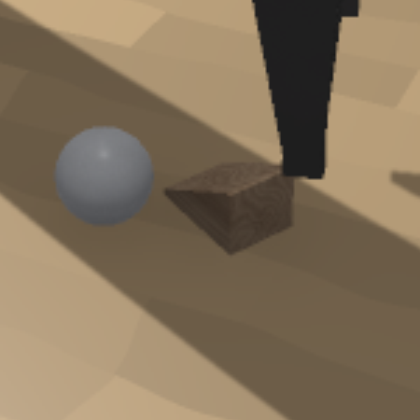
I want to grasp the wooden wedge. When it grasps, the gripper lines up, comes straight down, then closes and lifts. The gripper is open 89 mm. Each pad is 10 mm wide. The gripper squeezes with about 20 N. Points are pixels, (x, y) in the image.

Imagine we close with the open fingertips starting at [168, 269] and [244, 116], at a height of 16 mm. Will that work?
No
